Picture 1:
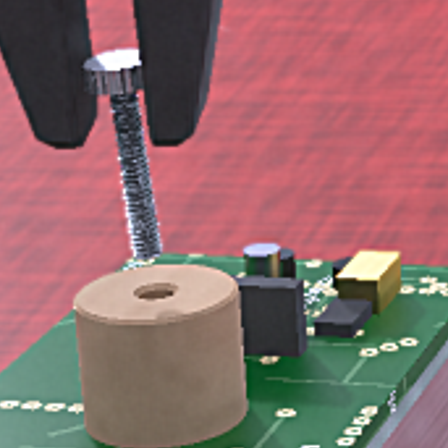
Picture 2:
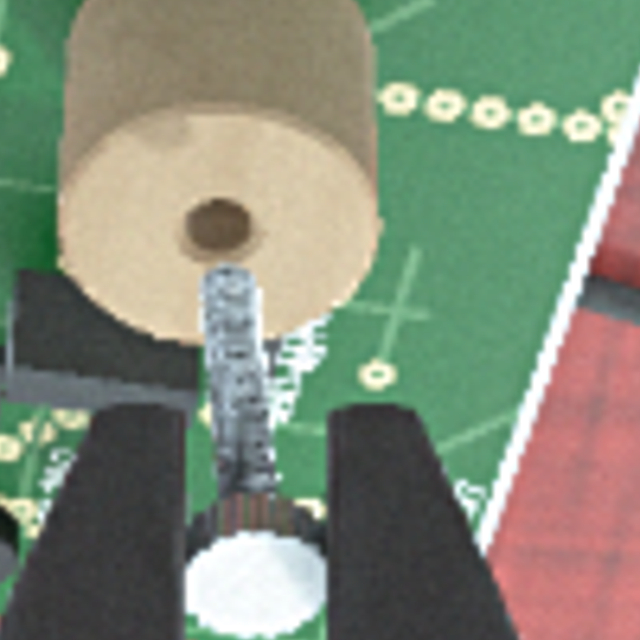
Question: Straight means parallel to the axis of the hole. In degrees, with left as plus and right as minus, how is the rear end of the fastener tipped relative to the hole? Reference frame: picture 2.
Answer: -4°
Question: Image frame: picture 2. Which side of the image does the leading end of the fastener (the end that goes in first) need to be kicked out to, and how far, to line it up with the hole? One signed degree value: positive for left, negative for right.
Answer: -4°
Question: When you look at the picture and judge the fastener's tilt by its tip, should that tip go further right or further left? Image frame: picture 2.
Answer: The tip should go further right.
